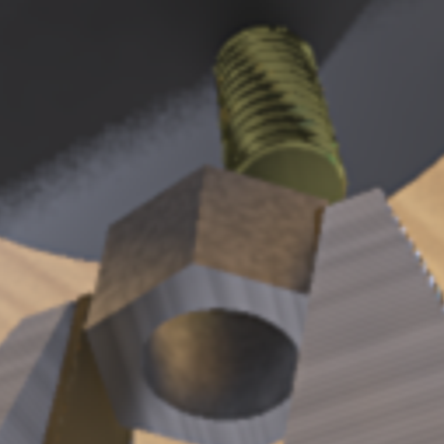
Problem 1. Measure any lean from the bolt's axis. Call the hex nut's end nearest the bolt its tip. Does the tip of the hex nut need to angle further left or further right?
Further left
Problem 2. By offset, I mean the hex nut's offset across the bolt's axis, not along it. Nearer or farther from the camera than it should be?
nearer
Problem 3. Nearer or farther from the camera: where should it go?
farther
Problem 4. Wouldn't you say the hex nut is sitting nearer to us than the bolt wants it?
Yes
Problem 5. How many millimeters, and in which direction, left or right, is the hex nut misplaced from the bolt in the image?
4.0 mm, left
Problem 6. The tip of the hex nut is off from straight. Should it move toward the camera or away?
away
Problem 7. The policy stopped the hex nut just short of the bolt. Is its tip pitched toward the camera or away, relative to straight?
Its tip is pitched toward the camera.
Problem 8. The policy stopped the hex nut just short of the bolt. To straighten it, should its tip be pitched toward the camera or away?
Its tip should be pitched away from the camera.
